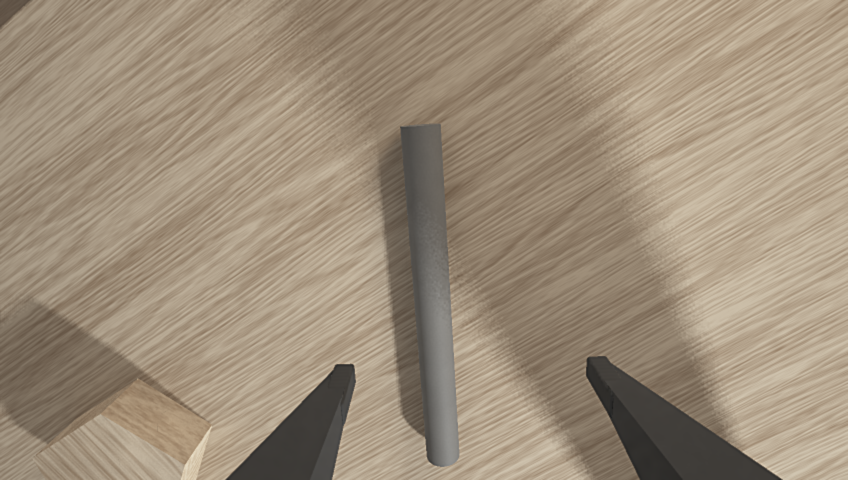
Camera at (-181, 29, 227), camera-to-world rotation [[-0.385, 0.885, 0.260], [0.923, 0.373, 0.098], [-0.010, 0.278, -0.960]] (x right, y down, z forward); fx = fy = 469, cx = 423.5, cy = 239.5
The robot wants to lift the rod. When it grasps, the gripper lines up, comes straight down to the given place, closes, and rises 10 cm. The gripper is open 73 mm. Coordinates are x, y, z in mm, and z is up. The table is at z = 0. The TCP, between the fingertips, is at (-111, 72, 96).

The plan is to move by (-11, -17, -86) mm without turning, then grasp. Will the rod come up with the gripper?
Yes.

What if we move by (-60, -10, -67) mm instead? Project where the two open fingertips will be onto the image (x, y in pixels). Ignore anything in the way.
(406, 161) and (581, 155)

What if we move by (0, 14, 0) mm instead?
(396, 388) and (625, 381)

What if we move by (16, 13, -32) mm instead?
(384, 373) and (570, 368)

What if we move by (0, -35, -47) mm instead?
(291, 280) and (471, 274)
